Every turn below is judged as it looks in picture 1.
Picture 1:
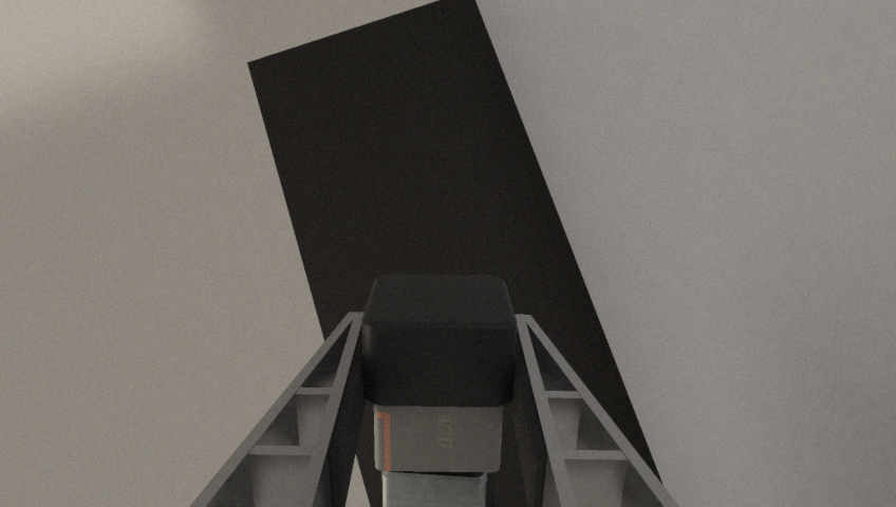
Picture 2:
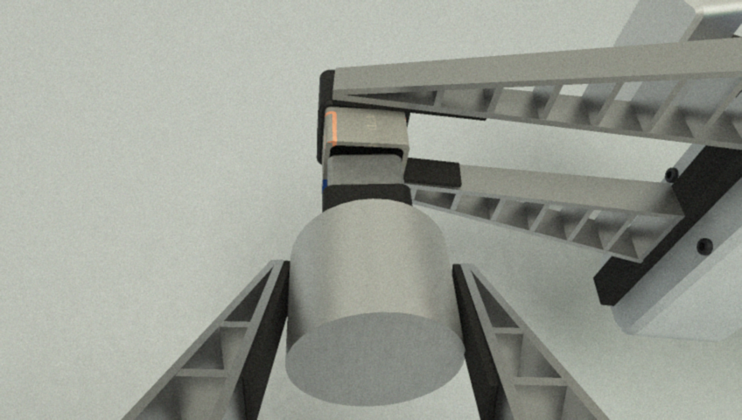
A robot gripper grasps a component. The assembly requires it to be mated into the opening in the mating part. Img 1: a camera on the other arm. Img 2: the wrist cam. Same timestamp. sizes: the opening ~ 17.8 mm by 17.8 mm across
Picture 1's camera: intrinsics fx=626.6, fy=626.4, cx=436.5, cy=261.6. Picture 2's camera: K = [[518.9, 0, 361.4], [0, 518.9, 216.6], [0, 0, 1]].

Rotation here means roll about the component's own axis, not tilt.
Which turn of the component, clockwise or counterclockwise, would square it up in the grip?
Clockwise
